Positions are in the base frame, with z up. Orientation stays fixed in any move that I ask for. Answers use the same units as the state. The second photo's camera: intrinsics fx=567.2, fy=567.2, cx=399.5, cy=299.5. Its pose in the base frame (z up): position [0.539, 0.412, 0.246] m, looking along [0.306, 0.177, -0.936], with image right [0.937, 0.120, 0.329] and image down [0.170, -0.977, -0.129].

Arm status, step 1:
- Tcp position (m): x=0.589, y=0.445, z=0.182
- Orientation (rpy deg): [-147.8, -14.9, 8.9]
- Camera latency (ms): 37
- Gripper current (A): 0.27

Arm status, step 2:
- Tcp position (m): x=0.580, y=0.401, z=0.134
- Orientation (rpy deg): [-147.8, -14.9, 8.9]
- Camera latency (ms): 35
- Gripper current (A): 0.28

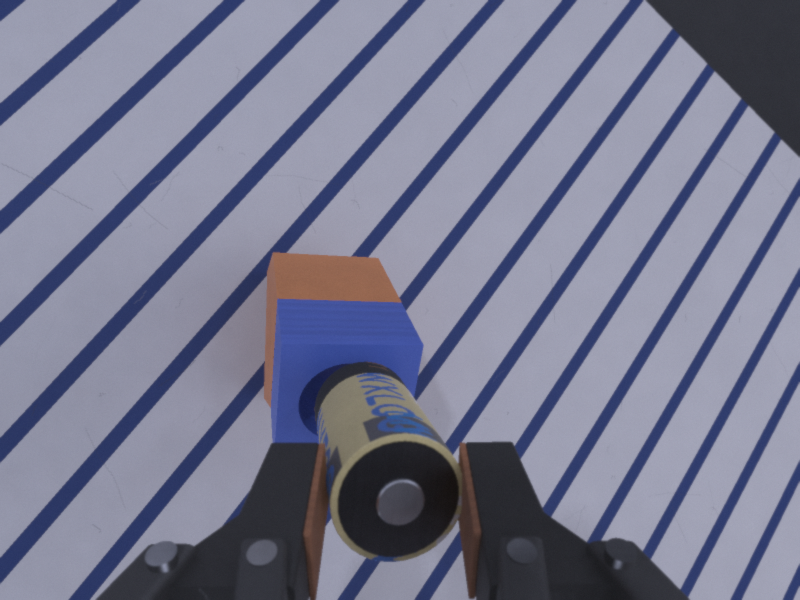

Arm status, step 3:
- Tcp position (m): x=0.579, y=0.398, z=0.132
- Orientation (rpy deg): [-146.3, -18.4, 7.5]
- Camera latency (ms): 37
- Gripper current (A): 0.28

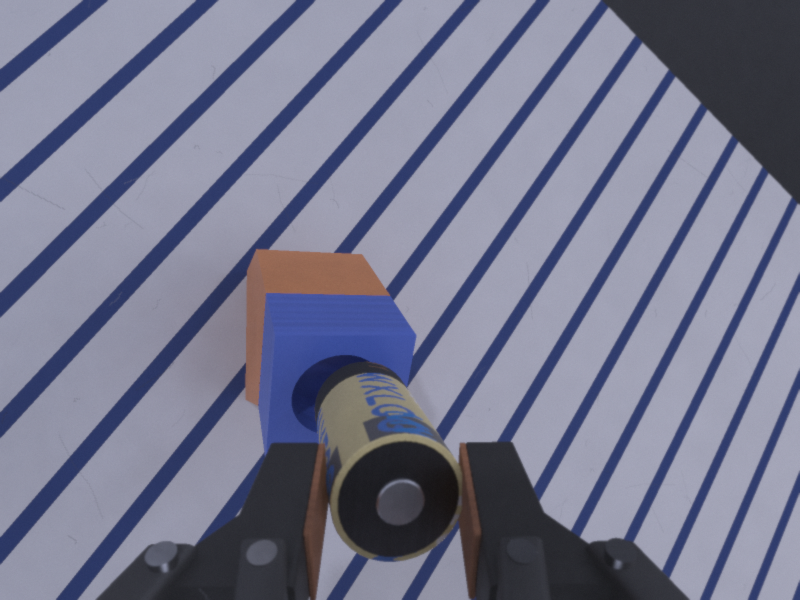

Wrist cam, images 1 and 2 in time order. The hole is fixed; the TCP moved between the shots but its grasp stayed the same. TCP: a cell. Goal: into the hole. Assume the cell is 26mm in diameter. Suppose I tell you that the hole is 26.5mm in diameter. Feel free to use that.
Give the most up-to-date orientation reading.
[-146.3, -18.4, 7.5]
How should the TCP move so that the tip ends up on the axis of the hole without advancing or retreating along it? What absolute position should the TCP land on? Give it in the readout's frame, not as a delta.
x=0.574, y=0.397, z=0.132
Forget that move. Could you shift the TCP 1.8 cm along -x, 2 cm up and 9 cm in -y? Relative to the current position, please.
x=-0.018, y=-0.090, z=0.020
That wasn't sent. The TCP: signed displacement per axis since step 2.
x=-0.001, y=-0.003, z=-0.002
